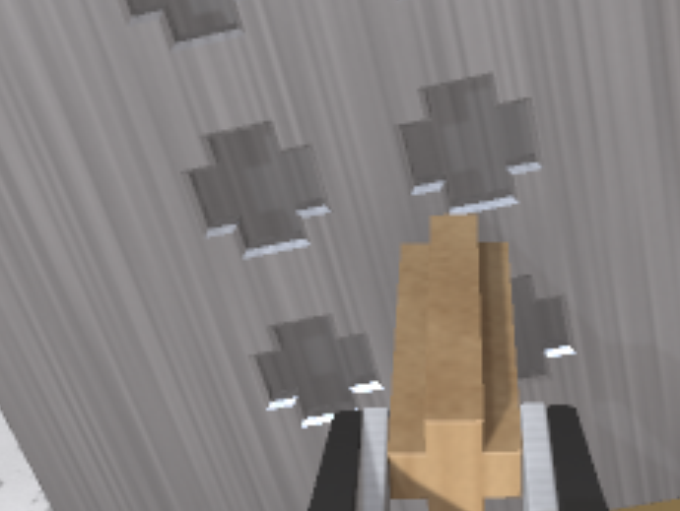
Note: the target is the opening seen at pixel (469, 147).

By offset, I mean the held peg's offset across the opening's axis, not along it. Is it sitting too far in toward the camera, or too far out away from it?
Too far out away from it
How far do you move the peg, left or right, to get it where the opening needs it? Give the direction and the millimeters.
1.8 mm right
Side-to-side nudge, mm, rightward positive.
1.8 mm
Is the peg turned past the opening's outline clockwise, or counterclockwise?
clockwise
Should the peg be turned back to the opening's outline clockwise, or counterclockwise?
counterclockwise
